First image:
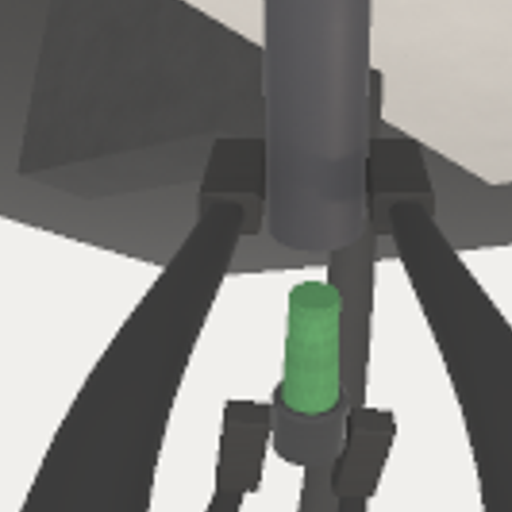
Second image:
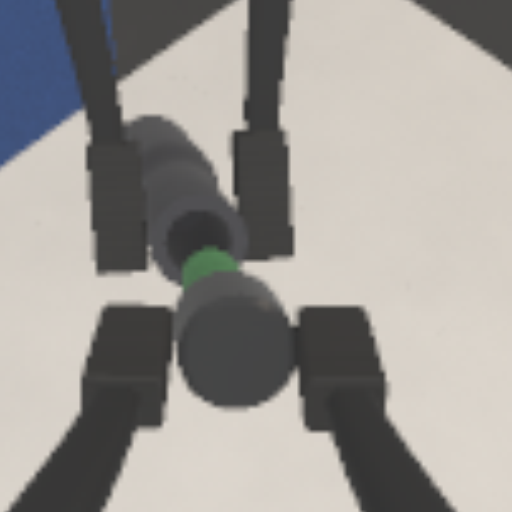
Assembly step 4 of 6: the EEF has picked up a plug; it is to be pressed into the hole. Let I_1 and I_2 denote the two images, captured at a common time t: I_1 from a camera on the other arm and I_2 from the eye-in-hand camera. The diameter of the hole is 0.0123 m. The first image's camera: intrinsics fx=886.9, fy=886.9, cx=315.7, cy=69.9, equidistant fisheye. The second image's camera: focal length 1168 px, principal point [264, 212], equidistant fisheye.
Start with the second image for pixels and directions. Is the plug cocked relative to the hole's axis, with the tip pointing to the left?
no

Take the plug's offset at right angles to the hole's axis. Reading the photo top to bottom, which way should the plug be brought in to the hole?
Toward the top

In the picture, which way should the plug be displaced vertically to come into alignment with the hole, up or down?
Up

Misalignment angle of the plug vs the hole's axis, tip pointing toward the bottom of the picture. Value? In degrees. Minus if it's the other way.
-1.1

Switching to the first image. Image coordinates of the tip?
[314, 295]

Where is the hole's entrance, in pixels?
[315, 226]

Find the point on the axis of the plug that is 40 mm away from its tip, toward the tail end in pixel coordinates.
[308, 436]

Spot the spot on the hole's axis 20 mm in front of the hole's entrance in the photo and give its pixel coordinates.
[315, 312]

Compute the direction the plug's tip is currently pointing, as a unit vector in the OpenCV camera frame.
[0.04, -0.93, -0.36]

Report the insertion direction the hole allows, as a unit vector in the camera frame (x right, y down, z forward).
[0.01, -0.94, -0.35]

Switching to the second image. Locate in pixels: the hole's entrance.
[199, 242]

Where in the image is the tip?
[210, 277]

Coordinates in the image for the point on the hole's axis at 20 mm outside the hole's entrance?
[212, 266]

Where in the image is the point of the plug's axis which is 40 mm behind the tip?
[237, 350]

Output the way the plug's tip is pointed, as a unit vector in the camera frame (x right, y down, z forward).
[-0.14, -0.20, 0.97]

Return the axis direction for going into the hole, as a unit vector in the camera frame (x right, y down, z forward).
[-0.16, -0.18, 0.97]

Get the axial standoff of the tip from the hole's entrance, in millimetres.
17.6 mm

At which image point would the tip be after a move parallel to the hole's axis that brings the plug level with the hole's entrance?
[199, 255]

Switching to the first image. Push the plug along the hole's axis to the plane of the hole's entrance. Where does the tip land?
[315, 219]
